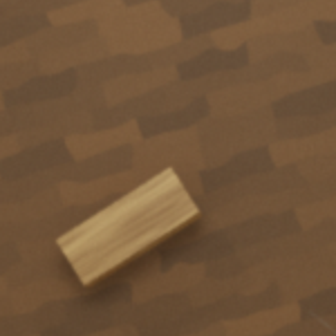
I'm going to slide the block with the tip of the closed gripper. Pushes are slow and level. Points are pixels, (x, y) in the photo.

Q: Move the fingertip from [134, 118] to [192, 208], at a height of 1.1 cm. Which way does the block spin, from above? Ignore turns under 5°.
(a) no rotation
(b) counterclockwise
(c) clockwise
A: c
